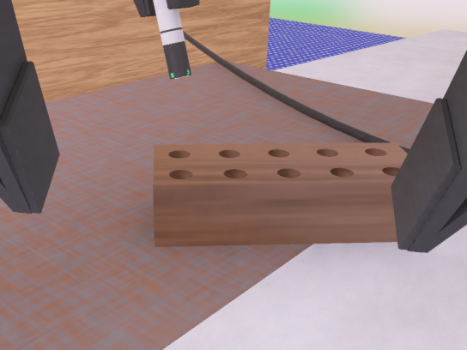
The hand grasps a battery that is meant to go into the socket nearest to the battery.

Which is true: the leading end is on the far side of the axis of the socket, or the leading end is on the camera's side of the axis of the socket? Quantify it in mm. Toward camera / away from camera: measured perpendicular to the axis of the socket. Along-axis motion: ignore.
2 mm to the far side

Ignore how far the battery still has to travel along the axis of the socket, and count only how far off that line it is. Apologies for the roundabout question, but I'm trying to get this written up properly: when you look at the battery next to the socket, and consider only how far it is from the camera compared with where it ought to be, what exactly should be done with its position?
Move it closer to the camera

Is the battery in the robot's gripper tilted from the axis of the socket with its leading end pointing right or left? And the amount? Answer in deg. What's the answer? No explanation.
12° right

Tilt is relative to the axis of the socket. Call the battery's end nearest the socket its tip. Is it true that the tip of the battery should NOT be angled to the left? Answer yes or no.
no

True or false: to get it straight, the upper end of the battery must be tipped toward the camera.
True

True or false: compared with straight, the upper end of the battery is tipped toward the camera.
False
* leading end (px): (180, 77)
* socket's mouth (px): (179, 154)
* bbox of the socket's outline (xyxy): [168, 150, 190, 158]
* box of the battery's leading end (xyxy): [170, 75, 191, 79]
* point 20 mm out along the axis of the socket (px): (179, 115)
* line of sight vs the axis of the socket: 68°
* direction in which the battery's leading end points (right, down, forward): [0.20, 0.95, 0.24]
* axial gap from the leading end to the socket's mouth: 38 mm
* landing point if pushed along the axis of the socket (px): (181, 152)
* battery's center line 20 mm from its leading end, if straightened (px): (180, 34)
